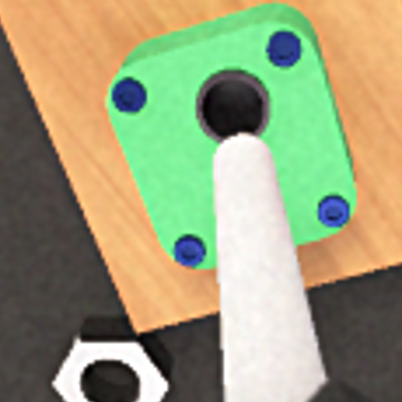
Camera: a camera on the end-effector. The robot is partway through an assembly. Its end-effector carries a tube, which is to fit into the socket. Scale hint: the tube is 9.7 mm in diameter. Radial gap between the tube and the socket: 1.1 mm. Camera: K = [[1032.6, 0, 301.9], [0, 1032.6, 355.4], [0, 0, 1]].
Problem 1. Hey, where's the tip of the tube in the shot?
[243, 165]
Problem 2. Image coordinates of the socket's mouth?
[232, 109]
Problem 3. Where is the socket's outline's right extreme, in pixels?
[263, 116]
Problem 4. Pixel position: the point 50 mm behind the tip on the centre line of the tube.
[261, 289]
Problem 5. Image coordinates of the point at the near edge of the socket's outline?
[238, 79]
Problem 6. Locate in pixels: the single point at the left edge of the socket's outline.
[202, 103]
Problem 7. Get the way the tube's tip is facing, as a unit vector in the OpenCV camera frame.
[-0.09, -0.45, 0.89]
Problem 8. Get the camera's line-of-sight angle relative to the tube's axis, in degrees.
17 degrees
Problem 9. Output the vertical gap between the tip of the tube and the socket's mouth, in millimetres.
36.1 mm
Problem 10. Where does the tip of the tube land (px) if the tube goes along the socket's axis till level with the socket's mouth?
[254, 98]
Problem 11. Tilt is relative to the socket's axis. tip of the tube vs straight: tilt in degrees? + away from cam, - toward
+5°
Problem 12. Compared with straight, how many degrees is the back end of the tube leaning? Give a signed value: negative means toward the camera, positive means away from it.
-5°
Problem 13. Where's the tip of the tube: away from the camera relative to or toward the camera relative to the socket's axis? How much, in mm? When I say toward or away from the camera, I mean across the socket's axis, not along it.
toward, 2.9 mm
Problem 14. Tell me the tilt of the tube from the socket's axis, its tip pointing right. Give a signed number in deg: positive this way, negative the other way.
-5
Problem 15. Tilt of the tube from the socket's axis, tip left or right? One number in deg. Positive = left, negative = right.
+5
